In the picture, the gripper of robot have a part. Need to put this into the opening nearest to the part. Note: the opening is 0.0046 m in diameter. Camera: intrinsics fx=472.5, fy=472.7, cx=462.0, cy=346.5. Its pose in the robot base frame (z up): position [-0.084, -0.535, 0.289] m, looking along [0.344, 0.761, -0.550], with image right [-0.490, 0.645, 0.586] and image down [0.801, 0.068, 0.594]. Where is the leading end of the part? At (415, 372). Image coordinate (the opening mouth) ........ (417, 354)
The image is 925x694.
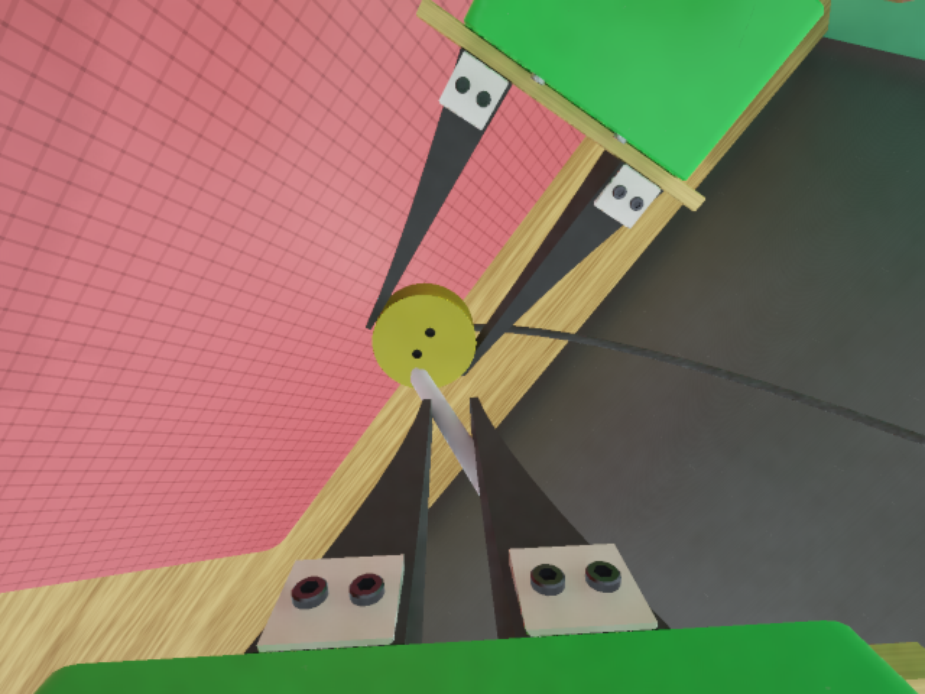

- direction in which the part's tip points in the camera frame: [-0.39, -0.45, 0.80]
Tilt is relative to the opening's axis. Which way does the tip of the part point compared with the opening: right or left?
Left
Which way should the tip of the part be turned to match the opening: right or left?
Right
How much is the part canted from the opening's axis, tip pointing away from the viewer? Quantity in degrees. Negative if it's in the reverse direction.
-1
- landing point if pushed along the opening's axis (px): (417, 354)
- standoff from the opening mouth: 17 mm
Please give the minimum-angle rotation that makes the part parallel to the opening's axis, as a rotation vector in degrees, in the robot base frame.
[20, 5, 4]
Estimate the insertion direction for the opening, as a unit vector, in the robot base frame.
[0.00, 0.63, -0.77]
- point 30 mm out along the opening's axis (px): (413, 387)
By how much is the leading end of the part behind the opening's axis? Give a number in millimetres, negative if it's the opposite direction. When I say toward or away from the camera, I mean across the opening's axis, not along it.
0
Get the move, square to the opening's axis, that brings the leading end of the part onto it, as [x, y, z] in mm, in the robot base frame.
[-0.1, -0.2, -0.2]
